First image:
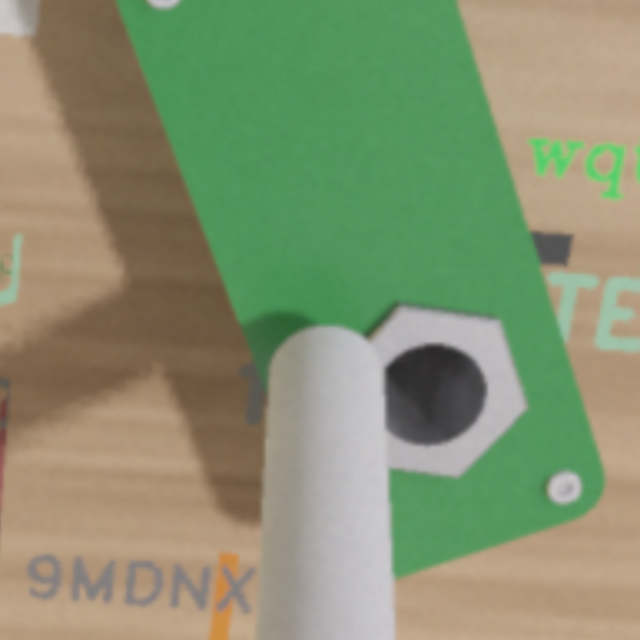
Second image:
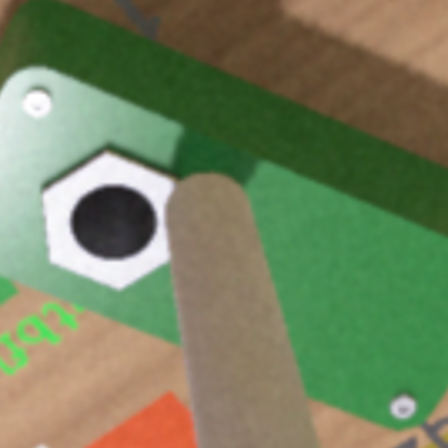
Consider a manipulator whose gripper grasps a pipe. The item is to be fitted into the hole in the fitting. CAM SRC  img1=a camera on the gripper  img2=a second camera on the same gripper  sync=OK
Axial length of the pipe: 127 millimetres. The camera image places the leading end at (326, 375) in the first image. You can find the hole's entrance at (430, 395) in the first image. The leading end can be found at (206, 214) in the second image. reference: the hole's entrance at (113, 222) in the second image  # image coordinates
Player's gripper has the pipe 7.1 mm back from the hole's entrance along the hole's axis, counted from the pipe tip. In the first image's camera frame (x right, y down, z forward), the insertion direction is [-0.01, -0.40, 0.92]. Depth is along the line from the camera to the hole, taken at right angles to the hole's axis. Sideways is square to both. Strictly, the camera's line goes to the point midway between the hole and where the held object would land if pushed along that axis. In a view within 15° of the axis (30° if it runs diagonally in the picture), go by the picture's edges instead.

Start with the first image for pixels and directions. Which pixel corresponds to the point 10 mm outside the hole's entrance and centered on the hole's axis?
(444, 430)
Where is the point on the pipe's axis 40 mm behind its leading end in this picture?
(325, 567)
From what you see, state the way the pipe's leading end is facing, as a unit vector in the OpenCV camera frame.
[0.10, -0.48, 0.87]
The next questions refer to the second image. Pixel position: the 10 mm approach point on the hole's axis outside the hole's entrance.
(113, 256)
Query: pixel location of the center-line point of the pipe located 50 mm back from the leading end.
(239, 364)
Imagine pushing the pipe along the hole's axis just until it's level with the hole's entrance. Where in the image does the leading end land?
(204, 191)
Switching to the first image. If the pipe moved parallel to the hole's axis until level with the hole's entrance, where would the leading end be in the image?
(319, 352)
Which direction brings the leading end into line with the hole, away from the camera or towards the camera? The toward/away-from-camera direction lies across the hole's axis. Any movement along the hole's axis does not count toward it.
away
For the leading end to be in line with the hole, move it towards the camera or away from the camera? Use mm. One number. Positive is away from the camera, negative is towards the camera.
+10.3
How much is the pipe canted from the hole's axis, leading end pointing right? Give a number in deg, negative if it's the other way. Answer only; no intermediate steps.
+8
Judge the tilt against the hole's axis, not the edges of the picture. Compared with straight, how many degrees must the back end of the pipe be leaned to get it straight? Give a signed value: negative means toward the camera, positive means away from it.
-3°
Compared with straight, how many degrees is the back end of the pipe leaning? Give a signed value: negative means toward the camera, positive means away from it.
+3°
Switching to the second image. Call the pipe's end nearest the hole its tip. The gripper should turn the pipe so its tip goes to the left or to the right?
So the tip goes to the right.
